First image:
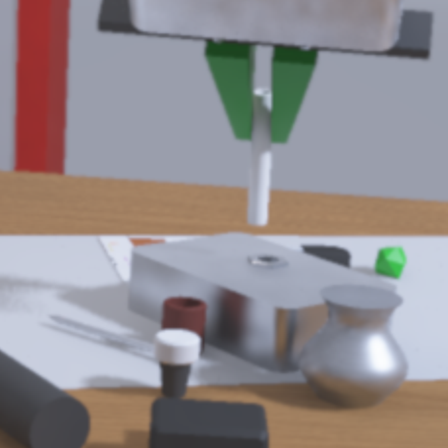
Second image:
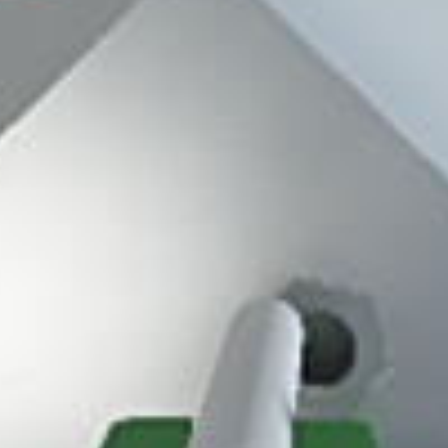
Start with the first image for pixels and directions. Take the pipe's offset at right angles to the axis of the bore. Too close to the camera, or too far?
Too far.
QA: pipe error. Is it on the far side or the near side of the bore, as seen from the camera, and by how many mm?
Far side, 4.2 mm
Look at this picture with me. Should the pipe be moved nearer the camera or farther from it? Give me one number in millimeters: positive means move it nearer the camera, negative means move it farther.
+4.2 mm
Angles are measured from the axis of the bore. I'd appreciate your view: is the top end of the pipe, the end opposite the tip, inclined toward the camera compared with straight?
Yes
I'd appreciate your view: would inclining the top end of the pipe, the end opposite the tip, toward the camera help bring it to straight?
No
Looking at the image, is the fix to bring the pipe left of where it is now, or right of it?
The fix is to bring it right.
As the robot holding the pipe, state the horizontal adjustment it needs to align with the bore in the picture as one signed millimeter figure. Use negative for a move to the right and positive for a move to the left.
-6.6 mm
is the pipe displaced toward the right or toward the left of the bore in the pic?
toward the left
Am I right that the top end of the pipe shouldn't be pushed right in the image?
No
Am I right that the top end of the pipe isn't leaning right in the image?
Yes
